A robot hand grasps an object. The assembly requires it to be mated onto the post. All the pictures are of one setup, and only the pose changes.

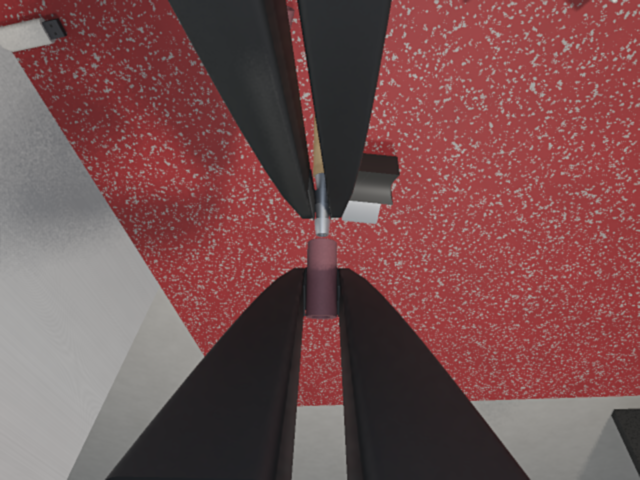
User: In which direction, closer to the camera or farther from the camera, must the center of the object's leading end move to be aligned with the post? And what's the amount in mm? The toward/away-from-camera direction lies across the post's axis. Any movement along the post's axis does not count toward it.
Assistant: 0.0 mm
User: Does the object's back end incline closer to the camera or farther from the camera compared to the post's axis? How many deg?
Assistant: 0°
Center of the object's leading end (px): [322, 242]
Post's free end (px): [322, 234]
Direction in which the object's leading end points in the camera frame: [0.02, -0.95, 0.32]
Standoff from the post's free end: 3.3 mm

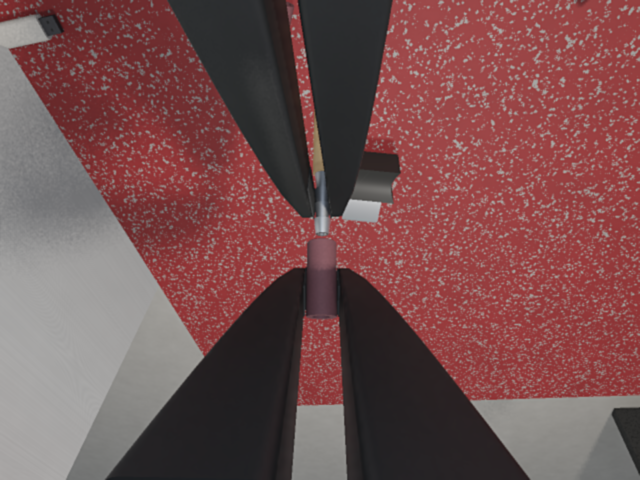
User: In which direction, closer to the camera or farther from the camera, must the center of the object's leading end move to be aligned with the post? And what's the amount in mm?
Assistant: 3.4 mm closer
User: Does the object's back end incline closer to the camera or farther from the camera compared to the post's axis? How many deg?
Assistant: 1° closer
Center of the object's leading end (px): [321, 242]
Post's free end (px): [322, 234]
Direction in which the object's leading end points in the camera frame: [0.01, -0.95, 0.32]
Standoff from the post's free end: 2.5 mm

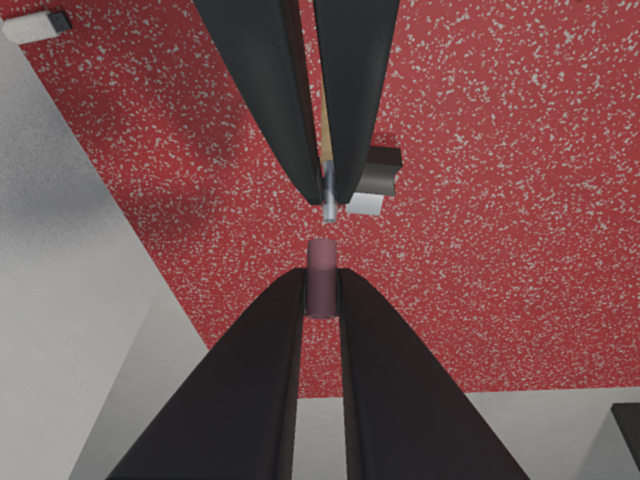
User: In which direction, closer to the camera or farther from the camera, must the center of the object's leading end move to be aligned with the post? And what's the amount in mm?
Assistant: 1.8 mm farther
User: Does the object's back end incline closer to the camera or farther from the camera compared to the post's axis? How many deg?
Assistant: 0°
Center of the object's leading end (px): [322, 242]
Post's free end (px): [330, 220]
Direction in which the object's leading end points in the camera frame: [0.02, -0.95, 0.32]
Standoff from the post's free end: 10.2 mm

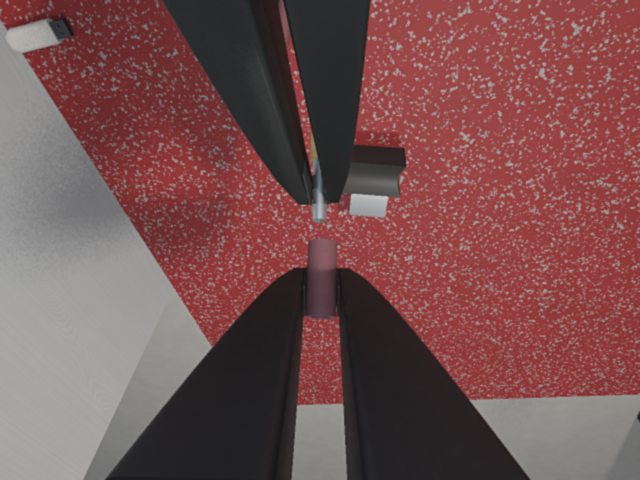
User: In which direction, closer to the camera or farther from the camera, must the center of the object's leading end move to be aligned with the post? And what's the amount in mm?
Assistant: 4.3 mm closer
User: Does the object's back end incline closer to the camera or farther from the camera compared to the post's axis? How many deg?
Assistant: 1° farther
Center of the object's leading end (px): [322, 242]
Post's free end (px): [319, 220]
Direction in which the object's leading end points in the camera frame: [0.03, -0.95, 0.30]
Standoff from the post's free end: 7.9 mm

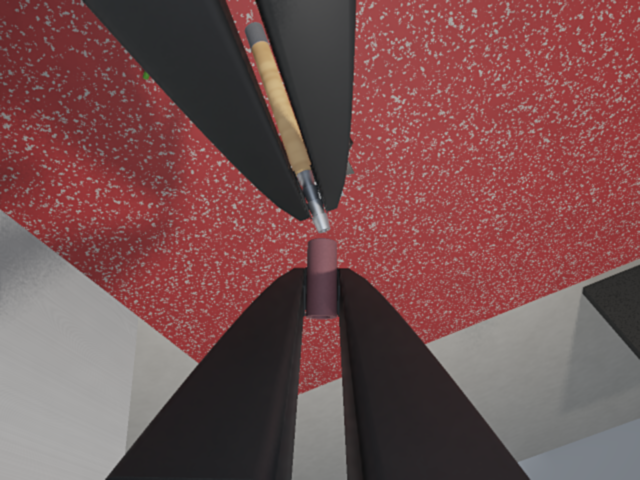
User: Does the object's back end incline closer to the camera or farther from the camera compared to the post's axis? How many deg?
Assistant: 6° closer
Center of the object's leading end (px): [322, 242]
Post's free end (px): [324, 230]
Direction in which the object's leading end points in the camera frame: [0.02, -0.95, 0.32]
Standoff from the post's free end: 4.6 mm

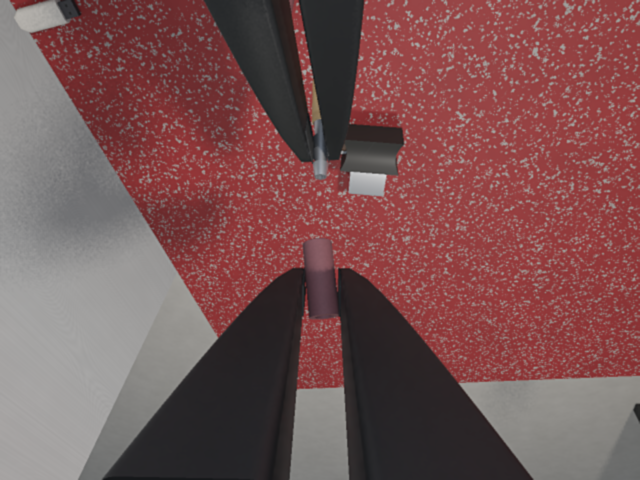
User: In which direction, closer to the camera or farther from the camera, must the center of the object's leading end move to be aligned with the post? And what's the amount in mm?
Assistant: 1.0 mm closer
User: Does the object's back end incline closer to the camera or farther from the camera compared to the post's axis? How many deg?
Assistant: 0°
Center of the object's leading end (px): [317, 242]
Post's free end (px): [320, 177]
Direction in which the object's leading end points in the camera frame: [-0.09, -0.94, 0.32]
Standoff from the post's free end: 29.6 mm
